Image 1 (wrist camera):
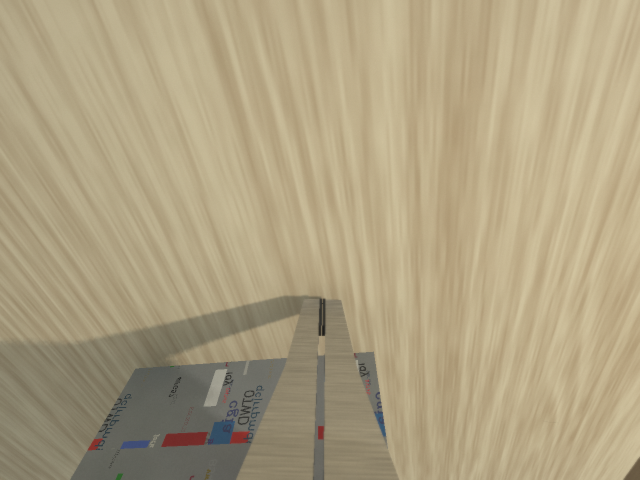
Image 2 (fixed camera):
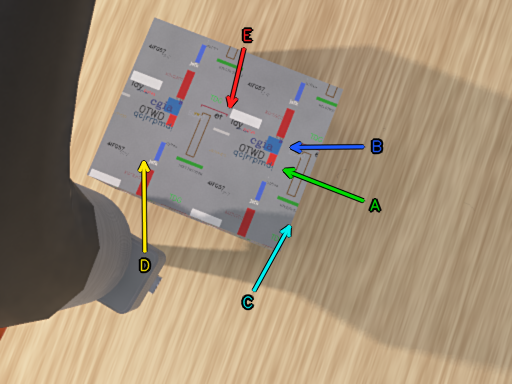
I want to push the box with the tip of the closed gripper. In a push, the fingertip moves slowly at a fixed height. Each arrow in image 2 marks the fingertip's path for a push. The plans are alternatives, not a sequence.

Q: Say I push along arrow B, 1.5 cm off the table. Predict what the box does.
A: It slides along with almost no turn.

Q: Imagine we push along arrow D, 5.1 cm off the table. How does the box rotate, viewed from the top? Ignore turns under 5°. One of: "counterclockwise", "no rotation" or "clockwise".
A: clockwise
